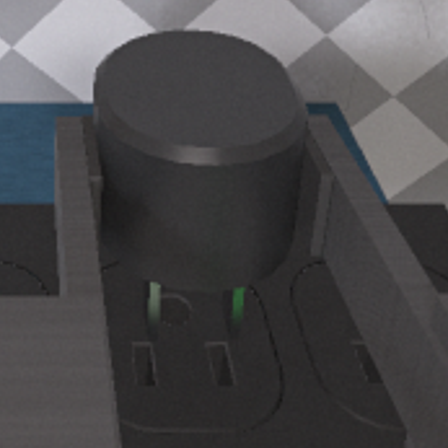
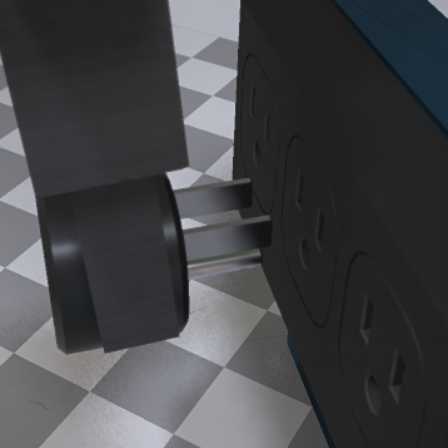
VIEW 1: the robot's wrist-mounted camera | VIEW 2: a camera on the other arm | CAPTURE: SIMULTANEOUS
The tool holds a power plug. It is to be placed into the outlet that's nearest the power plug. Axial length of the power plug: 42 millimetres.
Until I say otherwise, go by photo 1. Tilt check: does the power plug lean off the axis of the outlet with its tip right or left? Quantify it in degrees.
Right, 3°
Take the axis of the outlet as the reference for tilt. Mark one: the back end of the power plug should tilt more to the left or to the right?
right
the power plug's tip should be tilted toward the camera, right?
no
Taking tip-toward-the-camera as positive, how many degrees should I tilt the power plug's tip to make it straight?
-2 degrees
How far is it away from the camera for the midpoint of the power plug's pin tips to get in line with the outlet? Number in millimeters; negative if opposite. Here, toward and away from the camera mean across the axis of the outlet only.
+0.7
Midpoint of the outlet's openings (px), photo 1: (177, 337)
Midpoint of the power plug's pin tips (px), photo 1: (184, 301)
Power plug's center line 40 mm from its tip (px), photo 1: (196, 96)
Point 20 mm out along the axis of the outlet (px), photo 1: (187, 250)
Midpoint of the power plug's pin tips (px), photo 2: (260, 231)
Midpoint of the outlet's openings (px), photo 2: (306, 230)
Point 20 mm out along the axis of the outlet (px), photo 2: (209, 241)
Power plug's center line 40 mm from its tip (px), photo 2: (58, 266)
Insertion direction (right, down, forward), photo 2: [0.98, -0.09, 0.18]
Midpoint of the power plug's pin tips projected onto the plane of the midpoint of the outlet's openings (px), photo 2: (306, 226)
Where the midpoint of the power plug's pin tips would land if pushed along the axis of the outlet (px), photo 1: (179, 341)
